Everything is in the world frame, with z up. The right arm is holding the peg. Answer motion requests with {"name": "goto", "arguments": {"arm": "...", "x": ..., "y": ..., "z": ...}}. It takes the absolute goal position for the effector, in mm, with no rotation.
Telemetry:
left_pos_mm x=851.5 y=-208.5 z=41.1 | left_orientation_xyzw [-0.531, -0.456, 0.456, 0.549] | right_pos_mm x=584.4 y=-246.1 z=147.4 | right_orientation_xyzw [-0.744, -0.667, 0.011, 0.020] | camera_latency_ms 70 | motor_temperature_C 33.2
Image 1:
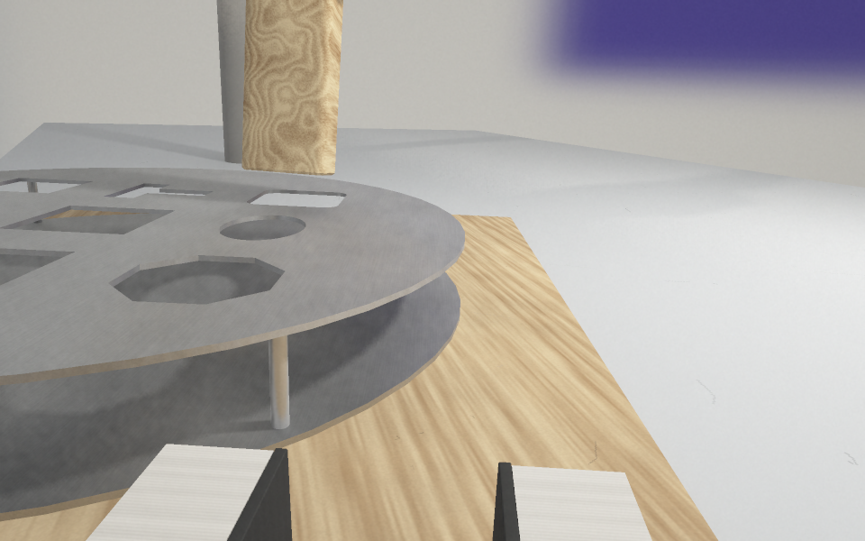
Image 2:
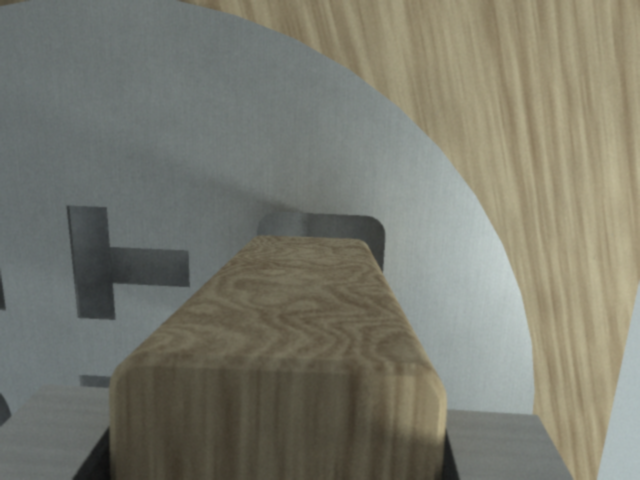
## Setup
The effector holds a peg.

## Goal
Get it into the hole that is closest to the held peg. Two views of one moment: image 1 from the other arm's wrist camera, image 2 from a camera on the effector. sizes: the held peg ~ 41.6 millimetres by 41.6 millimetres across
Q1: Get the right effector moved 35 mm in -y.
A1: {"name": "goto", "arguments": {"arm": "right", "x": 584.4, "y": -281.1, "z": 147.4}}
